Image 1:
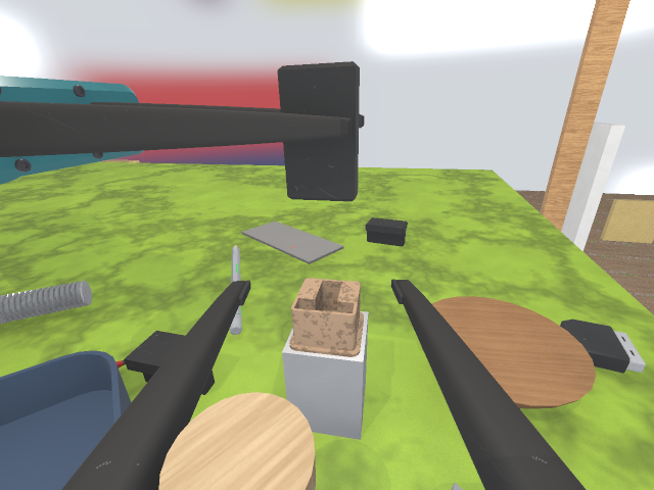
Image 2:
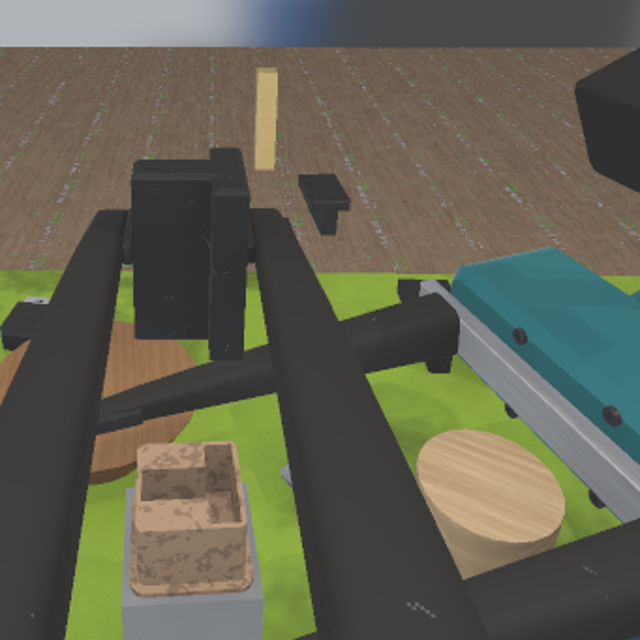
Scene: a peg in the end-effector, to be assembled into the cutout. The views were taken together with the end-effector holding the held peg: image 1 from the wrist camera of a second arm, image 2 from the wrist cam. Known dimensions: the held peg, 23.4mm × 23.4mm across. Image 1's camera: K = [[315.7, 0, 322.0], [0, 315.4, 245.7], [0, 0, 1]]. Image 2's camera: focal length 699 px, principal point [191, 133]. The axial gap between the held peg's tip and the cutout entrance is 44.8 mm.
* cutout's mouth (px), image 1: [327, 294]
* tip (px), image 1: [328, 192]
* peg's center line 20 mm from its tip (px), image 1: [326, 135]
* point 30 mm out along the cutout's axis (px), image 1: [326, 229]
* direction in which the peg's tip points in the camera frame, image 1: [0.03, 0.91, 0.42]
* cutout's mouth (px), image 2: [188, 482]
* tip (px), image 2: [187, 330]
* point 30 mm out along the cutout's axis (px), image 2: [188, 385]
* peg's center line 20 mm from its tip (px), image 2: [188, 253]
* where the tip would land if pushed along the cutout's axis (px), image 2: [188, 479]
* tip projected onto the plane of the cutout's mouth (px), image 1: [330, 294]
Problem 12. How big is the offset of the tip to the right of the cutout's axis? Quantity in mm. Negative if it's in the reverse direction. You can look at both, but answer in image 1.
+1
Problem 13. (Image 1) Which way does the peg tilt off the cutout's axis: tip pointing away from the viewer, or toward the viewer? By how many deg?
1 degree away
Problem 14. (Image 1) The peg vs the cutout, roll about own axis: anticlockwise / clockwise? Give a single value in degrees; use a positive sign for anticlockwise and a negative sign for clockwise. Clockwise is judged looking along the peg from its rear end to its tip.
-3
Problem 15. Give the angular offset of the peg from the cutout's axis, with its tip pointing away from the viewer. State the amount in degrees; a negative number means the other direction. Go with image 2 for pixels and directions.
0
